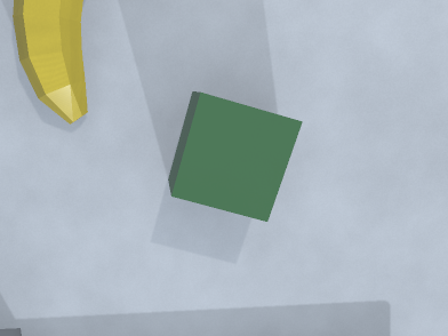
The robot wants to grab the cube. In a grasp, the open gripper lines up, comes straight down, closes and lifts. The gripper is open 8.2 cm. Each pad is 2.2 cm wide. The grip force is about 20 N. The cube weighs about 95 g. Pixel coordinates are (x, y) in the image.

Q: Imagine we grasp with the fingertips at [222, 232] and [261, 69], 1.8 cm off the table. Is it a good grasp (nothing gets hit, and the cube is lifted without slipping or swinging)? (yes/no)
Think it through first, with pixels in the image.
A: Way in: clear.
The fingers overlap it by 2.9 cm from their tips.
Width at the pads: 4.8 cm
Once gripped, the pads press on it head-on.
Weight: about 95 g
Center of mass: [228, 153], 0.7 cm horizontally from the middle of where it's gripped
The pads can hold that.
Answer: yes
